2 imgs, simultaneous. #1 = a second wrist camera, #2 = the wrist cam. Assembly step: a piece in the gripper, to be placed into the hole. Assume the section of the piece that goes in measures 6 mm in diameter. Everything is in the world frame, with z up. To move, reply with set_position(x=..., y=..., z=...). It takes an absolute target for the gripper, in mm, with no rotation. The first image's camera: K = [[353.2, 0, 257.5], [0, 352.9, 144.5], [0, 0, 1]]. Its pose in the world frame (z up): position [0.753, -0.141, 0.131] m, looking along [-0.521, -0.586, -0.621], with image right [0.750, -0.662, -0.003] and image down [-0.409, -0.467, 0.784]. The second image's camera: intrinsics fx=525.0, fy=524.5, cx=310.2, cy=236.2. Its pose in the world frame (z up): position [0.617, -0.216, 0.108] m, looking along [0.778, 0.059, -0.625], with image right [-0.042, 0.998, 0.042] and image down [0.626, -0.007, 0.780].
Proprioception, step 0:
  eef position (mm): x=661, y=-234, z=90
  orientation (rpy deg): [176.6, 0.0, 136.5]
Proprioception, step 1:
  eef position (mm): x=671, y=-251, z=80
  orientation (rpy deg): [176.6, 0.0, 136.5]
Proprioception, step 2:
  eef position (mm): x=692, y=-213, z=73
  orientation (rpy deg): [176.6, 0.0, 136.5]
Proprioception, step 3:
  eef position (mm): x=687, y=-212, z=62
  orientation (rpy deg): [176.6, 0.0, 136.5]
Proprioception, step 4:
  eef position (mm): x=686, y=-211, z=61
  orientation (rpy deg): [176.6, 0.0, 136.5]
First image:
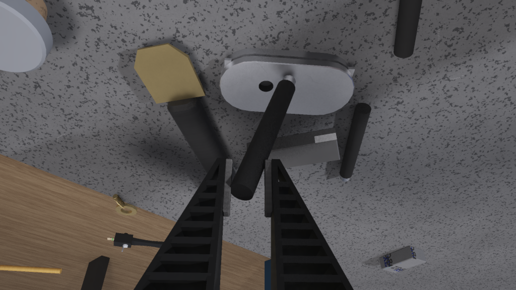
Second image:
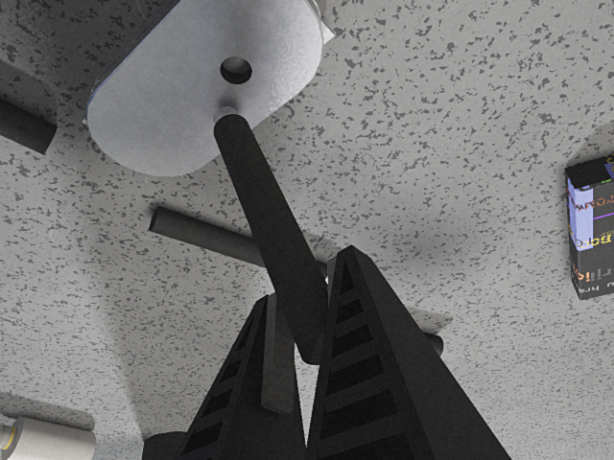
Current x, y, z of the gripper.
x=686, y=-211, z=61
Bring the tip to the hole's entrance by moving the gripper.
set_position(x=675, y=-208, z=59)
